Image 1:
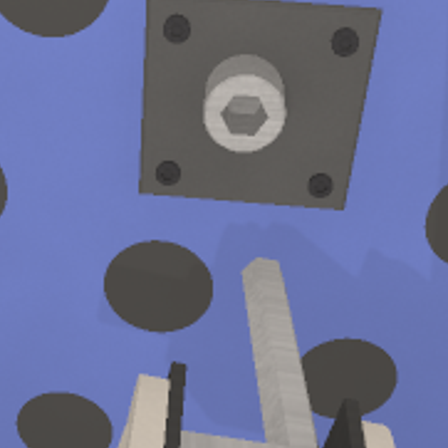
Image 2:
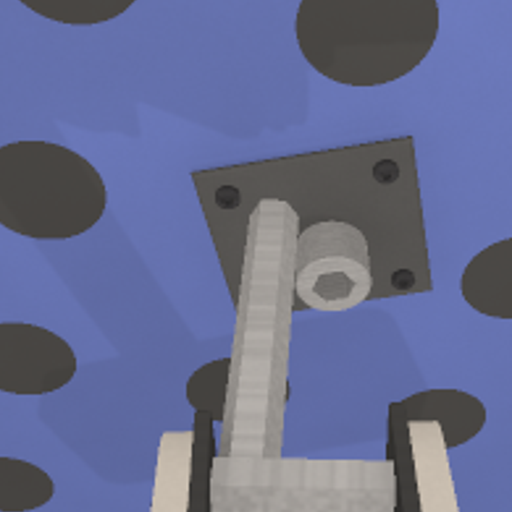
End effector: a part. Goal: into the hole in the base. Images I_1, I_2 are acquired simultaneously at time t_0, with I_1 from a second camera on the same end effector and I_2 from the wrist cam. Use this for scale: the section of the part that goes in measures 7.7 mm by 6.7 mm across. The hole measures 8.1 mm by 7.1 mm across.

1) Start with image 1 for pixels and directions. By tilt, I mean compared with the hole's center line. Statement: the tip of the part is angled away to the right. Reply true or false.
false

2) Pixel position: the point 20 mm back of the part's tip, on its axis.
x=274, y=340

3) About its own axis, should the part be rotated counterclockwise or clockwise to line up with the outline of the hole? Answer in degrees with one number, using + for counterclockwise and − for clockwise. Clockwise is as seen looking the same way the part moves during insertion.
9

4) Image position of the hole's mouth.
x=244, y=115

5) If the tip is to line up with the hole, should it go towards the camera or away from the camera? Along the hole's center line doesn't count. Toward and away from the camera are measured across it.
towards

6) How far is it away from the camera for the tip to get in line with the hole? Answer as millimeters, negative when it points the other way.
-26

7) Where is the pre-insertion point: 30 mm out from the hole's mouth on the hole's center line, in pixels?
x=244, y=199

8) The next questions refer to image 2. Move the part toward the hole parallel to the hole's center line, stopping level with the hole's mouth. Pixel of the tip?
x=273, y=182

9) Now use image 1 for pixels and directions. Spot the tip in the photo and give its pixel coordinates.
x=262, y=273

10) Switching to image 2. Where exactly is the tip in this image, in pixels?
x=274, y=214

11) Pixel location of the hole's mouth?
x=333, y=286

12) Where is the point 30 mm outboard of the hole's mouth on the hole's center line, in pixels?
x=344, y=417

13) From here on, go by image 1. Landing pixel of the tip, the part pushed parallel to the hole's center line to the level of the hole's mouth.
x=261, y=249
